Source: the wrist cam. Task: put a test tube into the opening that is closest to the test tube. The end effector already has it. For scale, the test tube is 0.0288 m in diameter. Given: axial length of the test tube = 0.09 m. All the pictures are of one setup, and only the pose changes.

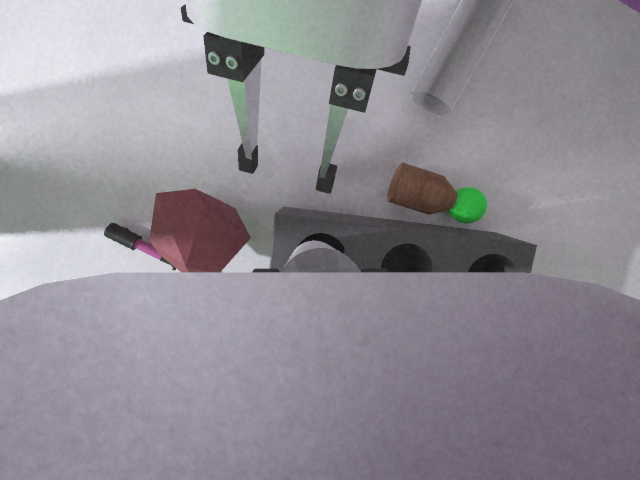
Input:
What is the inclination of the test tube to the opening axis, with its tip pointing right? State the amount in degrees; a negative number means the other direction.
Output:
-2
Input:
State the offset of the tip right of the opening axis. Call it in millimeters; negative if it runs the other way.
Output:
-4
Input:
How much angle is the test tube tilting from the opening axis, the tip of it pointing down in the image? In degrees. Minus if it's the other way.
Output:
+9
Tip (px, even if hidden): (314, 265)

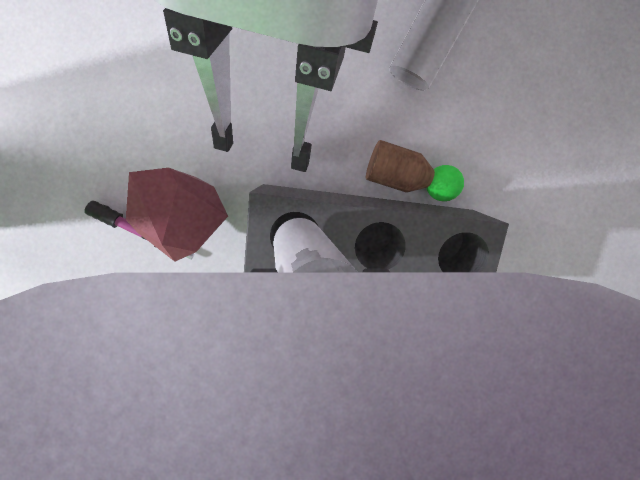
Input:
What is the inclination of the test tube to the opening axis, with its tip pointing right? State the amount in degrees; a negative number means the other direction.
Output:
-9
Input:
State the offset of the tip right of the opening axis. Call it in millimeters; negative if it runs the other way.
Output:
+3
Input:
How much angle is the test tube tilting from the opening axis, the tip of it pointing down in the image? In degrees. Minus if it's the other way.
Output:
+3
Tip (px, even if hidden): (299, 242)

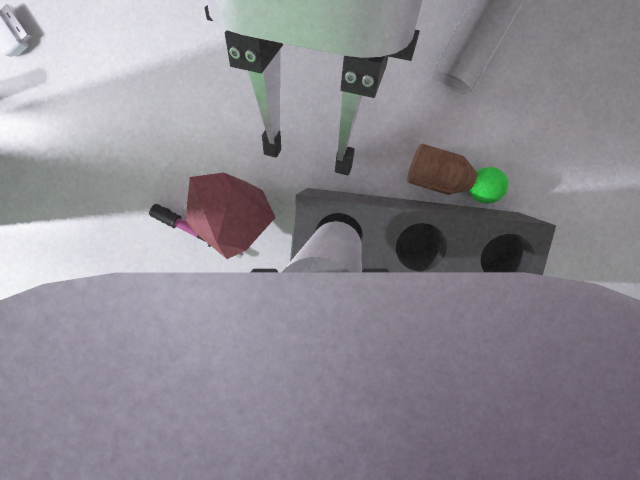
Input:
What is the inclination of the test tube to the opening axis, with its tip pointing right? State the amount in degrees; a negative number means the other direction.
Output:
0
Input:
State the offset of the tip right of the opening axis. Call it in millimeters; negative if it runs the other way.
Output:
0
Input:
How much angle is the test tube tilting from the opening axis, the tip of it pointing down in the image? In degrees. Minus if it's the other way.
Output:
+3
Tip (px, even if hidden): (336, 246)

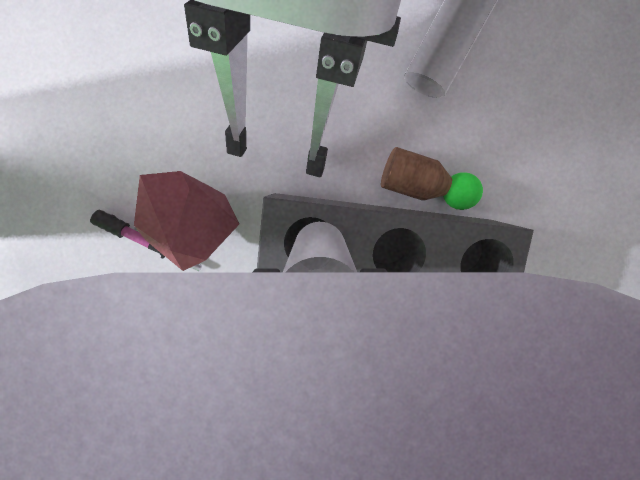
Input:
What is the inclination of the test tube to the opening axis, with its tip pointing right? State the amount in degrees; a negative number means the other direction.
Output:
0
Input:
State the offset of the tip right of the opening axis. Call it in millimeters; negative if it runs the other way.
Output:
+5
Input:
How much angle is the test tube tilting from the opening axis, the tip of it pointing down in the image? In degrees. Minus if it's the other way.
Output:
0
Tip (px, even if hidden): (320, 246)

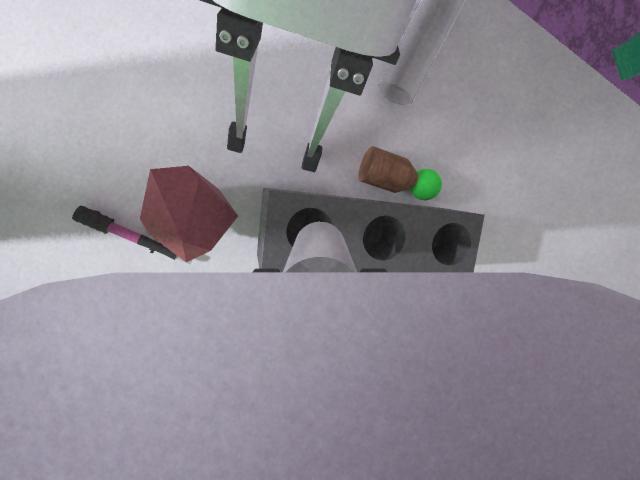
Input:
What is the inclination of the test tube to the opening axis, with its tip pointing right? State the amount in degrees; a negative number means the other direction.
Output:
+12
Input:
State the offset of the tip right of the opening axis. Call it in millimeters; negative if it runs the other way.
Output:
0
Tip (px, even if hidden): (320, 246)
